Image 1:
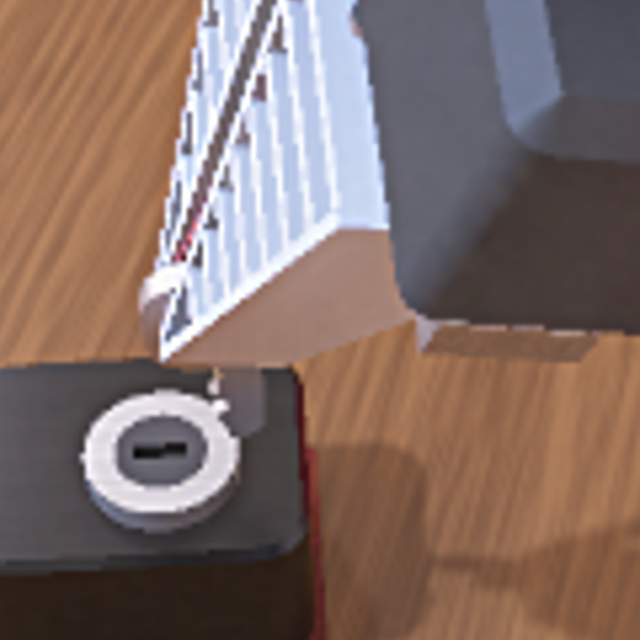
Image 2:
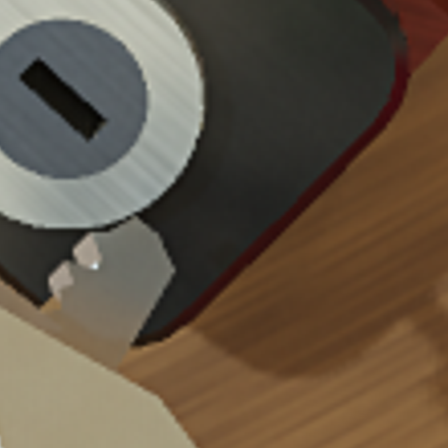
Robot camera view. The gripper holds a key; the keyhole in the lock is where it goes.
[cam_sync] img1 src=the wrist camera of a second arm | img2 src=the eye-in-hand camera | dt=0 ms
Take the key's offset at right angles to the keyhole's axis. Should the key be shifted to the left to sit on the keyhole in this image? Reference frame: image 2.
Yes
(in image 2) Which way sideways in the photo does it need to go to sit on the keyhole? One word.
left
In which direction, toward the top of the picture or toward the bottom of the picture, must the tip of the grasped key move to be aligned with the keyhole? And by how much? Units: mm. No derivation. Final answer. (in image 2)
up, 9.5 mm
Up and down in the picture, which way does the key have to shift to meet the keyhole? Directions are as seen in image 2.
Up
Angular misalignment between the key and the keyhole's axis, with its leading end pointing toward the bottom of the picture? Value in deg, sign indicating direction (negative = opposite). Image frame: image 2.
-11
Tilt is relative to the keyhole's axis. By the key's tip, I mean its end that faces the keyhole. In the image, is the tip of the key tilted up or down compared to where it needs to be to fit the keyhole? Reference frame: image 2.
up
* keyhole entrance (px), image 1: (160, 451)
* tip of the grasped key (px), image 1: (238, 430)
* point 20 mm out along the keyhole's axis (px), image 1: (148, 355)
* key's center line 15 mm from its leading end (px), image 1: (234, 379)
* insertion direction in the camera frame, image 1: [0.06, 0.72, 0.69]
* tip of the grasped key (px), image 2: (137, 234)
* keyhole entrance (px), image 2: (63, 99)
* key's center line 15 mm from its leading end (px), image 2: (85, 314)
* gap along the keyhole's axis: 6.7 mm
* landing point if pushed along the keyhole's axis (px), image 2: (145, 216)
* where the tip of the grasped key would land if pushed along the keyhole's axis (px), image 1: (241, 461)
